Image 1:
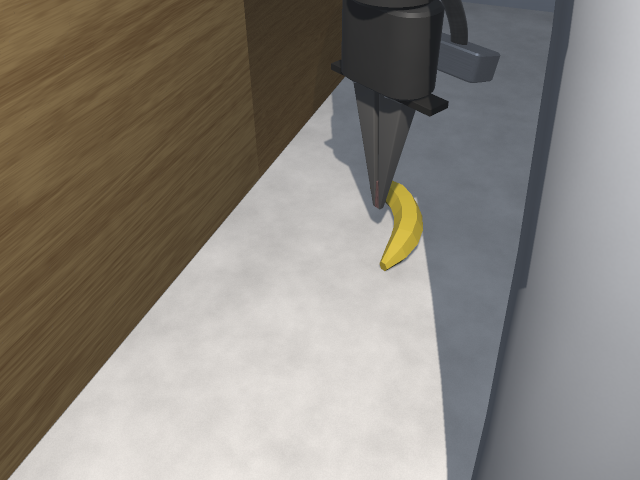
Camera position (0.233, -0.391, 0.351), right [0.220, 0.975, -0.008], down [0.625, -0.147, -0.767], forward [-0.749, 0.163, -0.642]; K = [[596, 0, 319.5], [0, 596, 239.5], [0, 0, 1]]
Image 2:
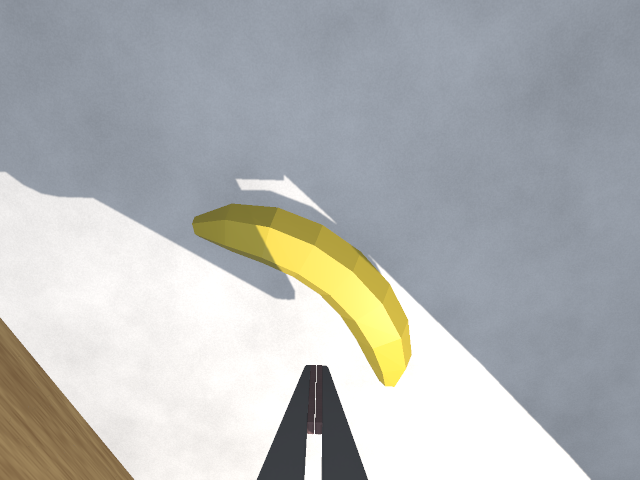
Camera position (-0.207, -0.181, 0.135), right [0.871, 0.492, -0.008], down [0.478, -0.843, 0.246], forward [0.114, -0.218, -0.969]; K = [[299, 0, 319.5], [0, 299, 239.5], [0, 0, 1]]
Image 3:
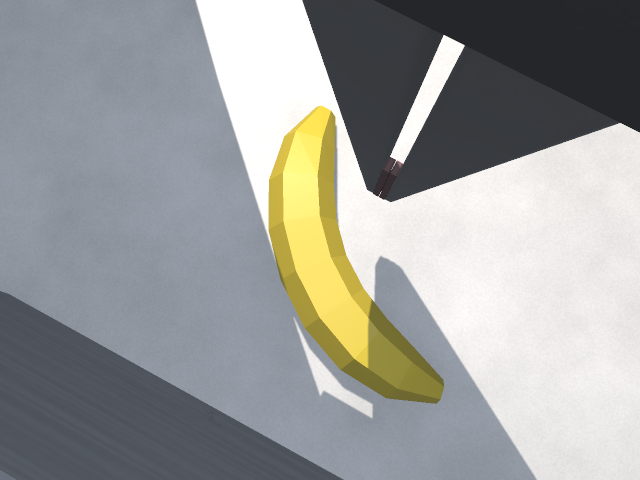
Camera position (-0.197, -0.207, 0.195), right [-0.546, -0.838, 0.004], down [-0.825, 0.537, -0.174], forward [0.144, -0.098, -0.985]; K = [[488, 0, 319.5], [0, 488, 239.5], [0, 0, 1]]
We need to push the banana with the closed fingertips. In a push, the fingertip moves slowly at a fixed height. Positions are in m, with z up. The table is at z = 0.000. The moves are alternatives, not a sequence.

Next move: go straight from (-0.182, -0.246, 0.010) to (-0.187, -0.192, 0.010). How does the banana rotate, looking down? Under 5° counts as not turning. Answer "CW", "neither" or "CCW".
CW

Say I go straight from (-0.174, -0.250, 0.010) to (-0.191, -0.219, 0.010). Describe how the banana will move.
It slides, and turns clockwise by about 10° (seen from above).
